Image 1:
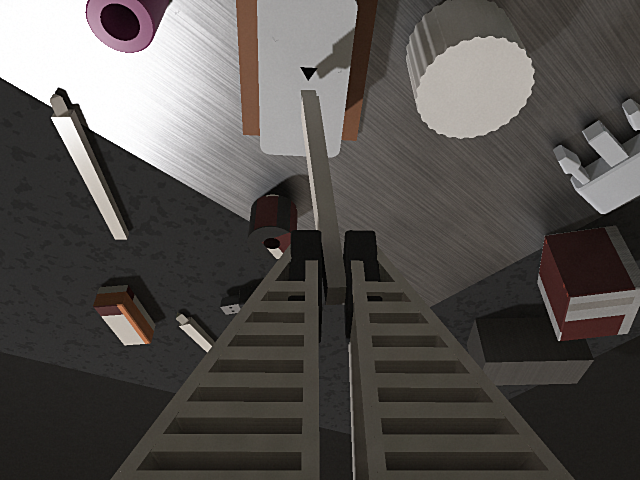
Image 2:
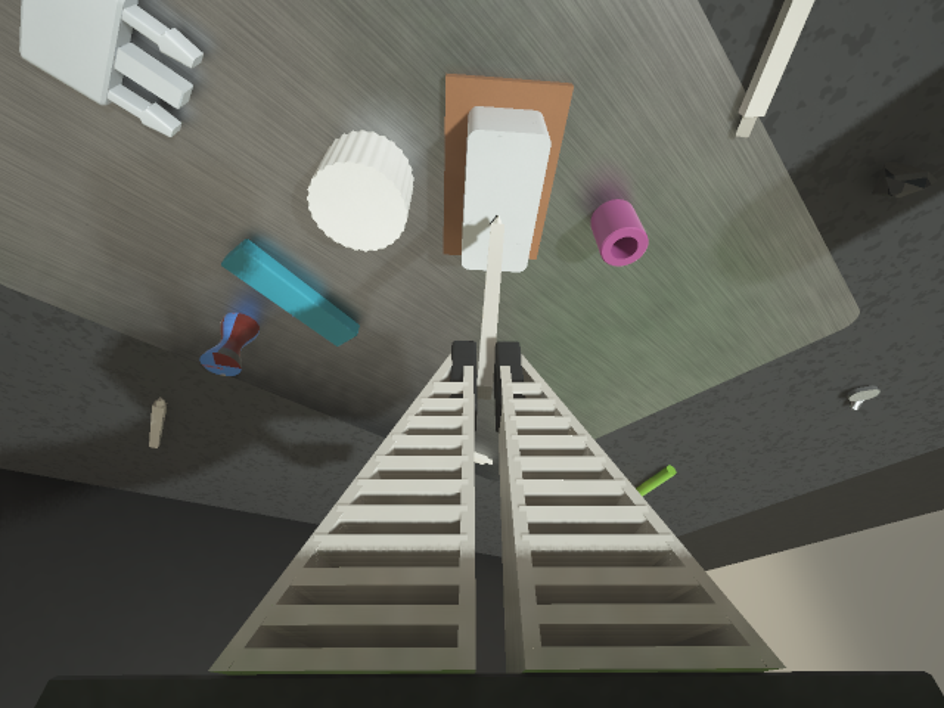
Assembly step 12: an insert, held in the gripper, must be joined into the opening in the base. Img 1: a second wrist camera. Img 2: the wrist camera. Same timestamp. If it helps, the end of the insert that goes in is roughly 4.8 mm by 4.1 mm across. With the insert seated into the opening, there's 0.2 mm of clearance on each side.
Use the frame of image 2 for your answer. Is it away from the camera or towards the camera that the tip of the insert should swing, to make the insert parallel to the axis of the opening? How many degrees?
1° away

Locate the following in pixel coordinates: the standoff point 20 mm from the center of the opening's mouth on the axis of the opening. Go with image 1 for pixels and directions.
x=308, y=108

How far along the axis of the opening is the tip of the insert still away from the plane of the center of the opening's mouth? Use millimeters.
5.8 mm

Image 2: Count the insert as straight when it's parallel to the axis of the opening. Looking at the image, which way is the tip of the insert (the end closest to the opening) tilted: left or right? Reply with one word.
right

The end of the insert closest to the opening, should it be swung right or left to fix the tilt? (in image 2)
It should be swung left.

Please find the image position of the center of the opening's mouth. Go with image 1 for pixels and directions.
x=308, y=72

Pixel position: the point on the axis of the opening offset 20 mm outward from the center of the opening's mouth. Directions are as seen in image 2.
x=498, y=250

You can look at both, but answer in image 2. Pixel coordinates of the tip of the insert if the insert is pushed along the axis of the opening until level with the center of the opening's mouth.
x=497, y=212

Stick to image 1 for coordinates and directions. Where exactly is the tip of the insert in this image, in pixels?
x=307, y=93

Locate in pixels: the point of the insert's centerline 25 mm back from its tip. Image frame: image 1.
x=314, y=140

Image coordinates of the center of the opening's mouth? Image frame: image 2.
x=496, y=221

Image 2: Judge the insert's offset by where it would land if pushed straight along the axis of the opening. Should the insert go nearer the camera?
No

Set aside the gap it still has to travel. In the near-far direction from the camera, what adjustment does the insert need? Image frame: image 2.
Move it farther from the camera.

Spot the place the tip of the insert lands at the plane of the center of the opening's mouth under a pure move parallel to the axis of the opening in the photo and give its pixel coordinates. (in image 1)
x=308, y=83

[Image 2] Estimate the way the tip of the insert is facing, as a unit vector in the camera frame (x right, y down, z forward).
[0.08, -0.76, 0.65]

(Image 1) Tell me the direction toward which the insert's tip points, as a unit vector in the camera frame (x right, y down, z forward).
[-0.09, -0.73, 0.68]

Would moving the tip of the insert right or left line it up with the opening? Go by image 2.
Left

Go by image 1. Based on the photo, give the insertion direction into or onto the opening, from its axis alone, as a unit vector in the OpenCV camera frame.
[-0.01, -0.75, 0.67]

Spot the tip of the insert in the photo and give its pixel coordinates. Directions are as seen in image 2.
x=497, y=220

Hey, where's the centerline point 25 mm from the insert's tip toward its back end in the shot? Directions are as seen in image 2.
x=494, y=261

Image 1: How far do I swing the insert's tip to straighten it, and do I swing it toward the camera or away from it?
2°, toward the camera

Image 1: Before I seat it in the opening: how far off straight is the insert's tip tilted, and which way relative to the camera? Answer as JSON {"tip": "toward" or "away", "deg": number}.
{"tip": "away", "deg": 2}
